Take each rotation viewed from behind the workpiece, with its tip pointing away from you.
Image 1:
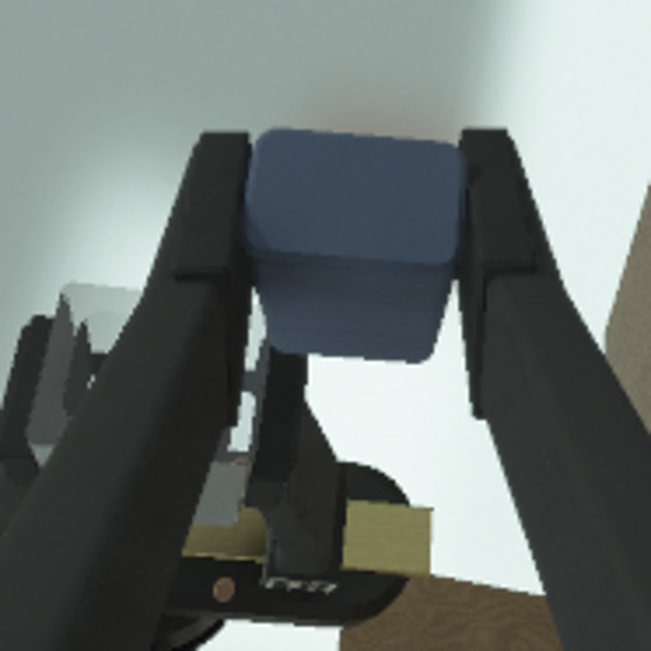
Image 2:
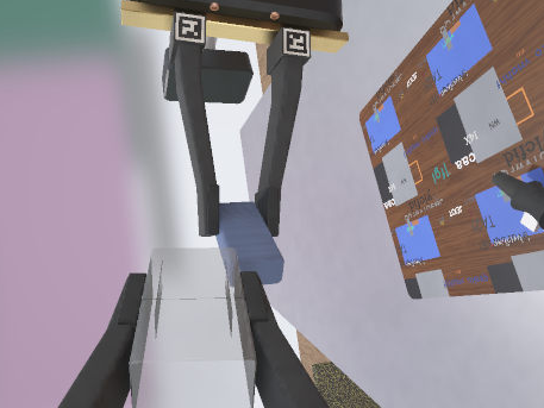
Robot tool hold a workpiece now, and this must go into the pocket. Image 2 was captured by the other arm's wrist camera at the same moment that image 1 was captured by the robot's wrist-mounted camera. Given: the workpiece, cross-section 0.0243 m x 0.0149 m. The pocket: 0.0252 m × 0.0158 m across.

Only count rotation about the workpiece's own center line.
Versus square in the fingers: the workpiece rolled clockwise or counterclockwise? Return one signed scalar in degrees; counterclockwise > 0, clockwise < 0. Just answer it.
-6
